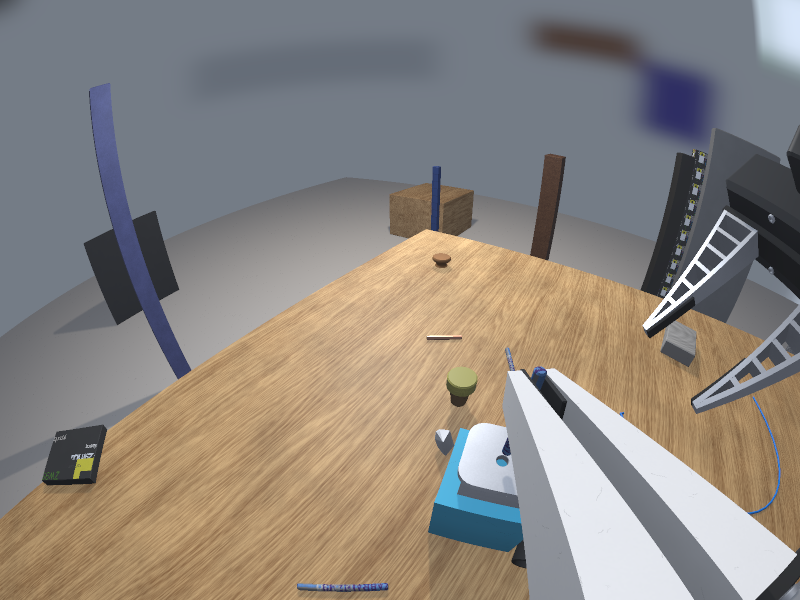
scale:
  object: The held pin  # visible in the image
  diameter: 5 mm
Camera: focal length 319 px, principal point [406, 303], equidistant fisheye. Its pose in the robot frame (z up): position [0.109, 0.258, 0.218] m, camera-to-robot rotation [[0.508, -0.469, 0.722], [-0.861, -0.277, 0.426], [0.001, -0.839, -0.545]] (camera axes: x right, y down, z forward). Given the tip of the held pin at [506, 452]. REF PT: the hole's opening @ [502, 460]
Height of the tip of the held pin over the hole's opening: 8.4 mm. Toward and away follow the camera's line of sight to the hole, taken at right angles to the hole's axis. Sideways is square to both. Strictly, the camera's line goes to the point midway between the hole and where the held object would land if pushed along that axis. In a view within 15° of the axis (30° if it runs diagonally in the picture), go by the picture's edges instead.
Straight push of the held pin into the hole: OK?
Yes. It's lined up and straight, so slide it straight in.

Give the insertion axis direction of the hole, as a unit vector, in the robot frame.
[0.00, 0.00, -1.00]

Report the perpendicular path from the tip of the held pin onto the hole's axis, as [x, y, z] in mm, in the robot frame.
[-0.2, -0.1, 0.0]

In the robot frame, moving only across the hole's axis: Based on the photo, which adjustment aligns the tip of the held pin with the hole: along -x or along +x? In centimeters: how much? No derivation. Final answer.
-x, 0.02 cm

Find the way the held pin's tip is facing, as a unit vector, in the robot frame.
[0.00, 0.00, -1.00]

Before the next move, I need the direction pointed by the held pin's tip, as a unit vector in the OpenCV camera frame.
[0.00, 0.84, 0.54]

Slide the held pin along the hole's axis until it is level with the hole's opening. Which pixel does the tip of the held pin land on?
[502, 460]
